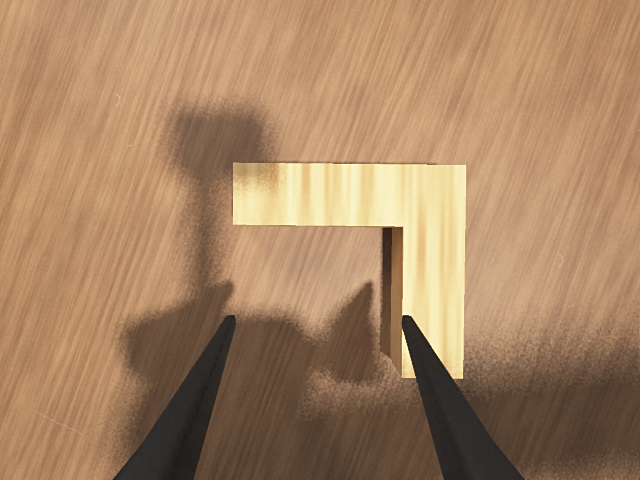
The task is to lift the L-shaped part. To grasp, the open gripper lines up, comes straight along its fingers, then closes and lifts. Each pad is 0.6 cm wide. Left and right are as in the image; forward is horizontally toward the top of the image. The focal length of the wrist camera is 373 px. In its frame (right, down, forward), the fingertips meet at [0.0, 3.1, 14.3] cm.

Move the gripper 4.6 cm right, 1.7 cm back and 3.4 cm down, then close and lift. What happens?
It's held firmly, and lifts cleanly.

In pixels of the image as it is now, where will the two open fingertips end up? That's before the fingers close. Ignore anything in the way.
[349, 340] and [483, 340]
